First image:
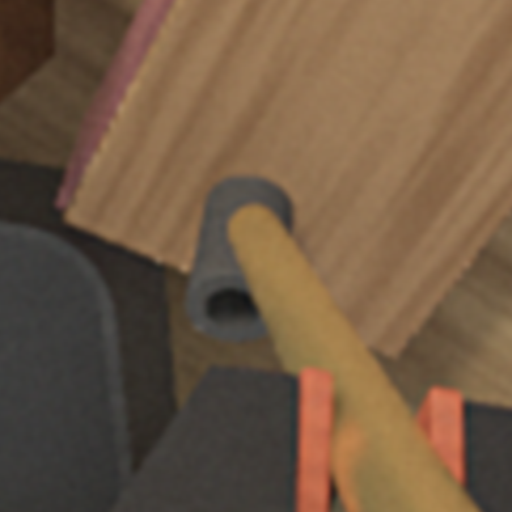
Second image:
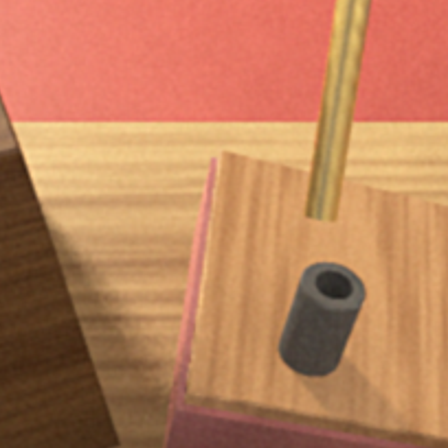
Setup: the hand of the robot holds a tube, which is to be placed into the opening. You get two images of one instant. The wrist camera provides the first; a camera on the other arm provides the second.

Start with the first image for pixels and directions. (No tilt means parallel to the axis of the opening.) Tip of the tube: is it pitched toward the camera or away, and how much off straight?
Away, 33°
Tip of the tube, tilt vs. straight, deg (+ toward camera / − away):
-33°
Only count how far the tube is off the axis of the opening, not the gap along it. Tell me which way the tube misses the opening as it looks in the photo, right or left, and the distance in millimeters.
Right, 1 millimeter
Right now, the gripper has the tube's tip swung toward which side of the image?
Left
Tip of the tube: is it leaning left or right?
Left.
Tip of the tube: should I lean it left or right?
Right.
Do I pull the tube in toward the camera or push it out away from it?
Push it out away from the camera, 16 mm.
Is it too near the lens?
Yes
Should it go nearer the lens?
No
